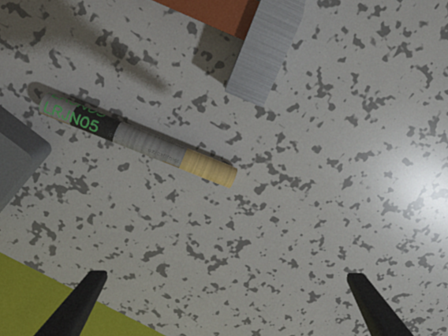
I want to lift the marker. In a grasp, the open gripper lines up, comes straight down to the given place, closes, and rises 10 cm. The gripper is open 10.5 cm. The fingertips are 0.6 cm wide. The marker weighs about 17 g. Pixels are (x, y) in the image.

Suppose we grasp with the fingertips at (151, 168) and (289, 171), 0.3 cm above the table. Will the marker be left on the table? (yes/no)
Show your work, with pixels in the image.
Way in: clear.
The fingers overlap it by 1.3 cm from their tips.
They meet a corner or a slope.
That's too steep for friction to hold.
Answer: yes
